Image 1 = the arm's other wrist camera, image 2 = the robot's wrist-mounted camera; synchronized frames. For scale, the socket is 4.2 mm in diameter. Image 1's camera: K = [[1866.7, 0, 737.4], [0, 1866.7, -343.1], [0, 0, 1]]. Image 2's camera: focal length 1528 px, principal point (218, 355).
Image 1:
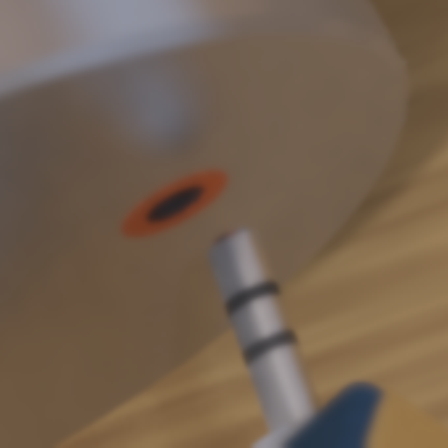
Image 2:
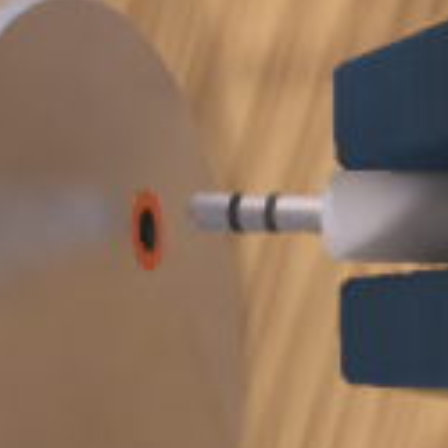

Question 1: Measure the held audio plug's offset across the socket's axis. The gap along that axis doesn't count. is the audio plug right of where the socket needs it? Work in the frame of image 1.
yes
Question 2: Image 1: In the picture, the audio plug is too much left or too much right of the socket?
Too much right
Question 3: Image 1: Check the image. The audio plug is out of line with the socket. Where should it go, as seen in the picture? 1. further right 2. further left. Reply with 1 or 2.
2
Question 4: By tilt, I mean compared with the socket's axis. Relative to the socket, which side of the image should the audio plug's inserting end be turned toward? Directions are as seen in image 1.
Left
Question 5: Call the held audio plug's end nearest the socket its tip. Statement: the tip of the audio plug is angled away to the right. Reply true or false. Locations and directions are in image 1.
true
